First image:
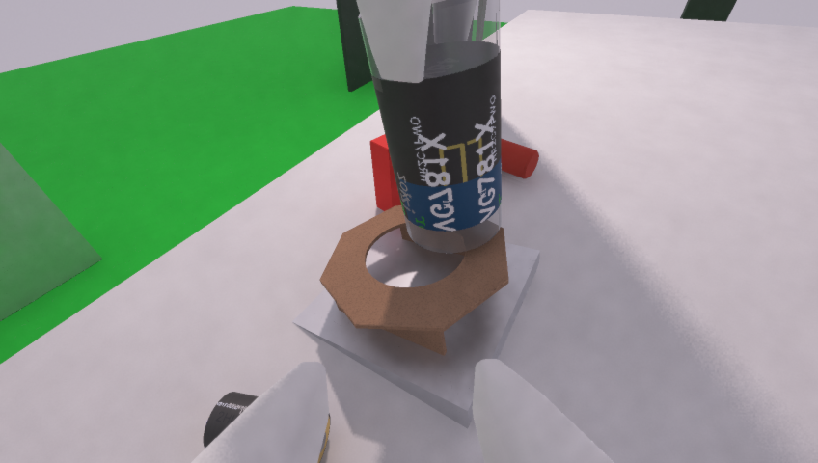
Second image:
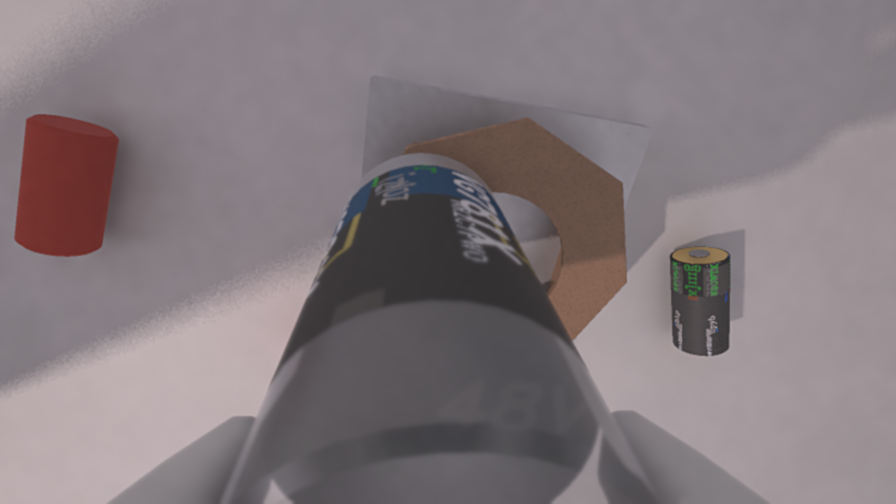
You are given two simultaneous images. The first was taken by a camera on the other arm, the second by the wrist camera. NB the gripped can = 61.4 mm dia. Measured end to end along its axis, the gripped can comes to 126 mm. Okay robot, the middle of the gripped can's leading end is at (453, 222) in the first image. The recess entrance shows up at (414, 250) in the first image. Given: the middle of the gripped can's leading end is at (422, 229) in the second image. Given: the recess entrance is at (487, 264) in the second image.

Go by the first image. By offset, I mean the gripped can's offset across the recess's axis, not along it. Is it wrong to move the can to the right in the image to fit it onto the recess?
Yes
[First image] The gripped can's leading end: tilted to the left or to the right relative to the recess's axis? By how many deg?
1° right
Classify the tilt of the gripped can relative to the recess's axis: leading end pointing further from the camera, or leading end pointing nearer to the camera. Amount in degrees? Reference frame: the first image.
2° further
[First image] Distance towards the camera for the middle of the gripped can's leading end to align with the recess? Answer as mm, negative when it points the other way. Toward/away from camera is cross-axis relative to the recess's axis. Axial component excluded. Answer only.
18
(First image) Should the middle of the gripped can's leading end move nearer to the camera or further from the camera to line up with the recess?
Nearer
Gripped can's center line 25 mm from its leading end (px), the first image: (449, 191)
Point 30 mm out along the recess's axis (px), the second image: (497, 303)
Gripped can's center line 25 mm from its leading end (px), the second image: (423, 258)
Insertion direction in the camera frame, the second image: [-0.03, -0.44, 0.90]
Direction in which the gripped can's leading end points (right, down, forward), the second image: [-0.07, -0.43, 0.90]
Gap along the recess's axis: 4 mm
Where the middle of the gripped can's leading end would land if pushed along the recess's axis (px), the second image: (422, 226)
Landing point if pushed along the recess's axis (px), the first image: (453, 227)
